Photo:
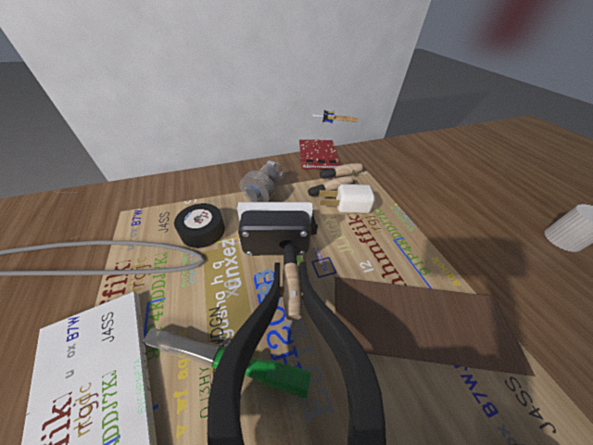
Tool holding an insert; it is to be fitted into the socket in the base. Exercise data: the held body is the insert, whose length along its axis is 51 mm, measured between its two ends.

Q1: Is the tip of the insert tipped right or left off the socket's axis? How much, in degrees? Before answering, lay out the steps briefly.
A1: Tip at (289, 247)
50 mm back along its center line: (293, 316)
If it were straight, that would be at (291, 317)
The difference has a component of 2.2 px right
At about 1.72 px/mm, that's 2.2 / 1.72 = 1.3 mm
Its tail end leans asin(1.3 / 50) = 1° that way, so its tip points left
Final answer: left, 1°
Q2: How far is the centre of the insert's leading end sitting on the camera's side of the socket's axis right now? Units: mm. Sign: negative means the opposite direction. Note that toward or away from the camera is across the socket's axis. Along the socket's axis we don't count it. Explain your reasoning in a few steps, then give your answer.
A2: Tip at (289, 247), socket at (286, 244)
Gap along the axis ≈ 0.3 mm
Pushed straight in, it lands at (289, 247)
Its miss has a component of 2.6 px farther from the camera
Scale that way ≈ 0.83 px/mm
Offset = 2.6 / 0.83 = 3.1 mm
Final answer: -3.1
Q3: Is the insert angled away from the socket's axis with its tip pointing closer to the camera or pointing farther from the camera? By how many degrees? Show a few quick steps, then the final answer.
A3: If it were straight, the insert would be seen about 54° from end-on
It's seen about 53° from end-on
Its tail end leans 54 - 53 = 1° closer to the camera, so its tip points farther from the camera
Final answer: farther, 1°
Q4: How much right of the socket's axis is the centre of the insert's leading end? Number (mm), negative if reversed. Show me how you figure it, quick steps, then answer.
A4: Tip at (289, 247), socket at (286, 244)
Gap along the axis ≈ 0.3 mm
Pushed straight in, it lands at (289, 247)
Its miss has a component of 3.0 px right
Scale that way ≈ 1.38 px/mm
Offset = 3.0 / 1.38 = 2.2 mm
Final answer: 2.2
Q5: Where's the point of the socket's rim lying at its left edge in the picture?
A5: (279, 244)
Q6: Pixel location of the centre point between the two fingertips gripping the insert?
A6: (290, 268)
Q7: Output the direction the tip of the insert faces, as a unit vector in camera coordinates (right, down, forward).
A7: [-0.07, -0.73, 0.68]
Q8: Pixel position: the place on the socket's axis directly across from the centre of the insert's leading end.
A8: (286, 244)
